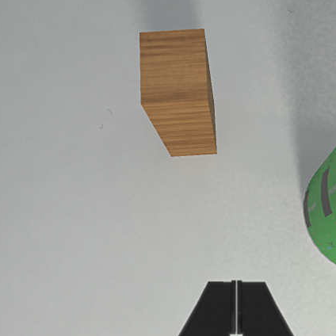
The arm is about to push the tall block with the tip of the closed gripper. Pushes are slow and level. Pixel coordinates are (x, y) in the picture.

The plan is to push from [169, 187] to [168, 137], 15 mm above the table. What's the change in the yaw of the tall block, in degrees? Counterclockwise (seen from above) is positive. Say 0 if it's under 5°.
-14
